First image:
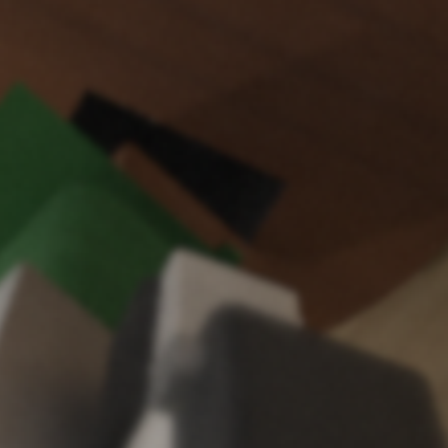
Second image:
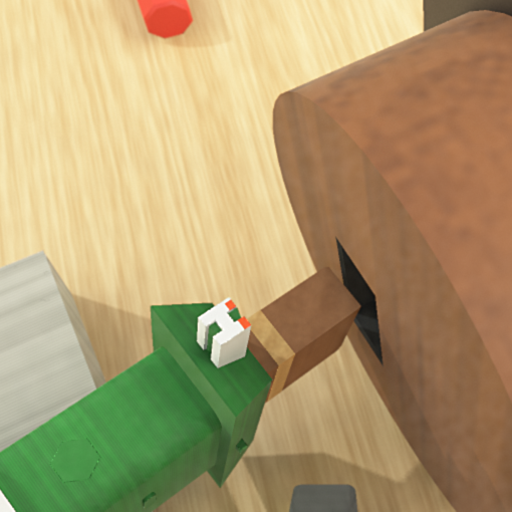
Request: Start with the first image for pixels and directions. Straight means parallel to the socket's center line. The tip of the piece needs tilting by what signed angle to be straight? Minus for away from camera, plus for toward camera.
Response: +12°

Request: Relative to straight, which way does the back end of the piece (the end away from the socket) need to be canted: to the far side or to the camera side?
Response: Far side

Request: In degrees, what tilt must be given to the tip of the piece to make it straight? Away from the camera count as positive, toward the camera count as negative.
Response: -12°

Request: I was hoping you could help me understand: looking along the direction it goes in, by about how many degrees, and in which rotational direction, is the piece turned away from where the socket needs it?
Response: 15° clockwise

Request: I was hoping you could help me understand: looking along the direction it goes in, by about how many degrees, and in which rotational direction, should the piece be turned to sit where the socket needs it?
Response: 15° counterclockwise

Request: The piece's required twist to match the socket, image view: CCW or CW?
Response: CCW

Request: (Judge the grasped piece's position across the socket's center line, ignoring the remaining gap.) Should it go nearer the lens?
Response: Yes

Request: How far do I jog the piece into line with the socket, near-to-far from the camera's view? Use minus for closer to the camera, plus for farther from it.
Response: -5 mm

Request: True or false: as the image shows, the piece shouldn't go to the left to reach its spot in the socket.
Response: False

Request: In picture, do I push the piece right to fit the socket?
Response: No

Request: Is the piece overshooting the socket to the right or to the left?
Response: right
